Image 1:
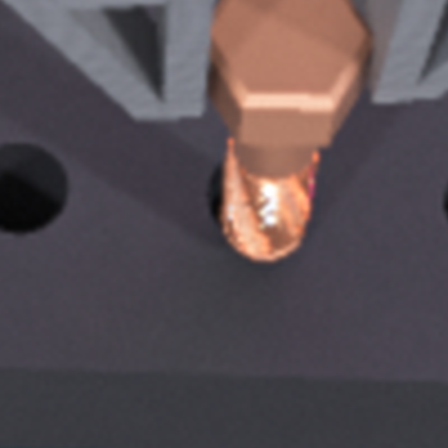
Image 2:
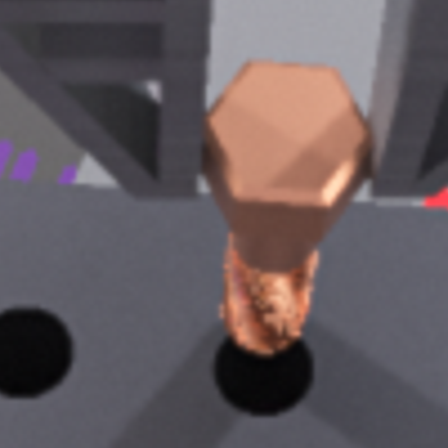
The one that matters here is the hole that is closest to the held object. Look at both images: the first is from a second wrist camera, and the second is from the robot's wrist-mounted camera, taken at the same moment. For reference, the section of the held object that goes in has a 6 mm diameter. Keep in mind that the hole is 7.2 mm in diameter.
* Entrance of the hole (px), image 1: x=256, y=196
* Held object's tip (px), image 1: x=263, y=221
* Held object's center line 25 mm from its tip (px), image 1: x=283, y=65
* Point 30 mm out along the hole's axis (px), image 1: x=306, y=2
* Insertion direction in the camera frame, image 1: [-0.05, 0.45, 0.89]
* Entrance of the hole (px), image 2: x=263, y=368
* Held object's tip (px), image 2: x=263, y=314
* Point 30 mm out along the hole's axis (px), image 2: x=260, y=187
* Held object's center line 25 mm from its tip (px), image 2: x=283, y=159
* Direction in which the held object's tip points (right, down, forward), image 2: [0.00, 0.45, 0.89]
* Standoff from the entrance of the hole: 2.6 mm
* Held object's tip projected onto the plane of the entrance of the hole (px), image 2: x=263, y=328
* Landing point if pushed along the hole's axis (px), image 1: x=260, y=235

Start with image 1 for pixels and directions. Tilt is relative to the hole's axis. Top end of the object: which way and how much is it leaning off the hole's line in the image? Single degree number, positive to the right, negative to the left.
-3.0°

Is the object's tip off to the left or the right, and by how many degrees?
The right, 3.0°

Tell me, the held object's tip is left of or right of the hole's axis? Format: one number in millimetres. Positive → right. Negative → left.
0.9

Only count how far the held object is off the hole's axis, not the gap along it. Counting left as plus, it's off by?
-0.9 mm

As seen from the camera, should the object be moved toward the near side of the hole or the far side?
far

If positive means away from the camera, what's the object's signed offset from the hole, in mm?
-2.9 mm
